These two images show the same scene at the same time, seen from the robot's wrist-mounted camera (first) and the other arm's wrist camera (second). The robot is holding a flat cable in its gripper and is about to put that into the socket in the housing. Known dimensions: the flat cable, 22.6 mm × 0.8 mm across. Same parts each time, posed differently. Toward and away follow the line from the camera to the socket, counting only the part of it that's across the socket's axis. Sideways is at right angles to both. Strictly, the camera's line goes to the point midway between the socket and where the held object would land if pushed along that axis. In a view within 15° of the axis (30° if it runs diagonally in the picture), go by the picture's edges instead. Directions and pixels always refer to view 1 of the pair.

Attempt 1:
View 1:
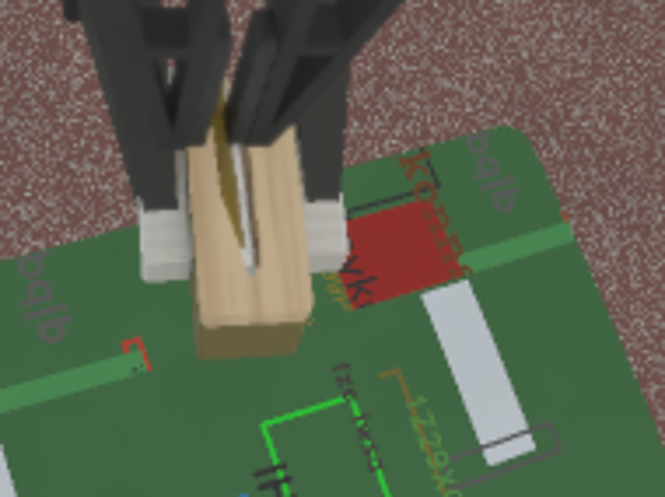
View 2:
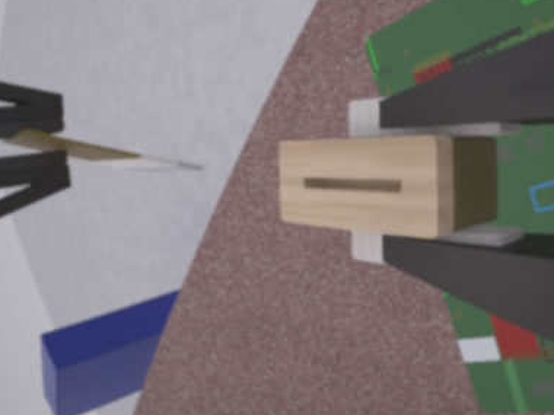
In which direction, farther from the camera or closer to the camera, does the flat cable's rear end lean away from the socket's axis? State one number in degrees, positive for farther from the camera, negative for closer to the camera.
-3

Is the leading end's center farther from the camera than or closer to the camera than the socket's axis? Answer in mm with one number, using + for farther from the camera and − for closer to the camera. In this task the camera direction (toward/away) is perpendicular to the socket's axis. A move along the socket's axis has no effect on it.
-13

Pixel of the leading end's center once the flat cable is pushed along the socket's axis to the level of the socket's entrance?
[229, 273]

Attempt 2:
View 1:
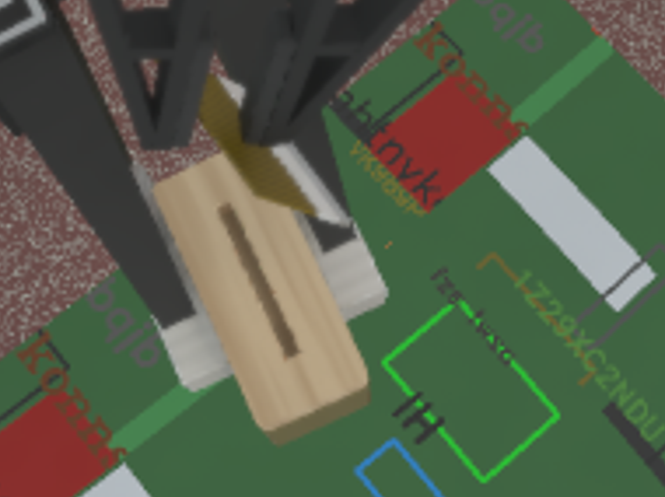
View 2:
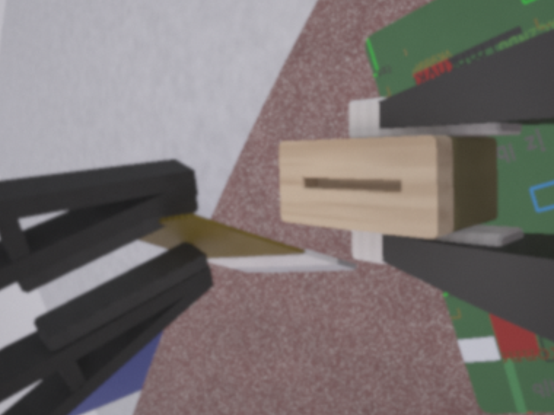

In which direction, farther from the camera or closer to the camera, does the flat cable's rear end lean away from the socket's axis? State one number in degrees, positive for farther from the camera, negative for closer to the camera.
-2

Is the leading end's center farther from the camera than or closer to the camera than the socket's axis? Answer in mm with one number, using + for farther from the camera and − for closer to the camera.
8

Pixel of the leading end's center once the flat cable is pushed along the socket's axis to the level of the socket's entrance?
[310, 202]

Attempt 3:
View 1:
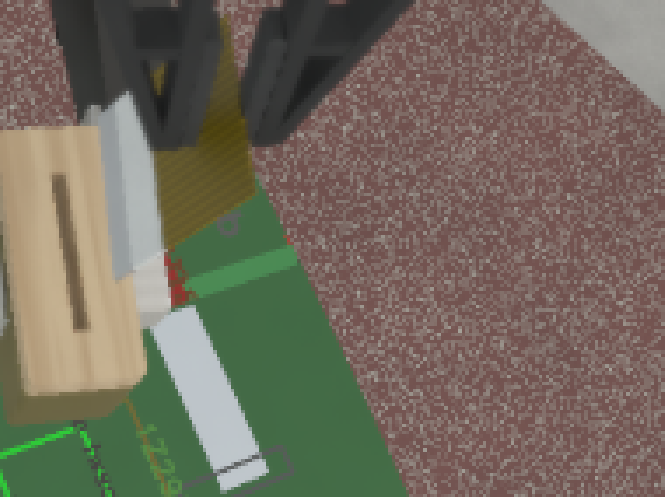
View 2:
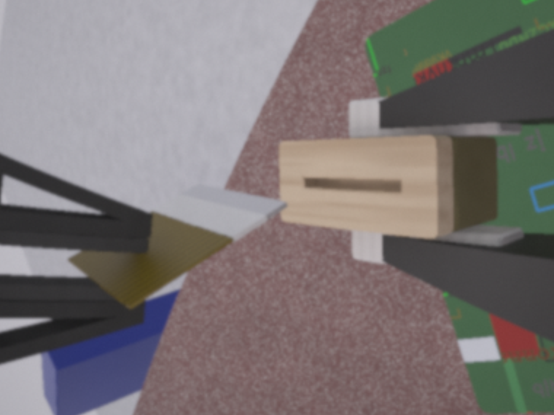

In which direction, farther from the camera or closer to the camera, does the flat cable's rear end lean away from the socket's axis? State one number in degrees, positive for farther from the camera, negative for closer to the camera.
12

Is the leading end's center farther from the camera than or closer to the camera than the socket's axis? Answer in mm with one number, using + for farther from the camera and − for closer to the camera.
-2

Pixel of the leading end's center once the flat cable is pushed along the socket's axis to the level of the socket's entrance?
[73, 263]
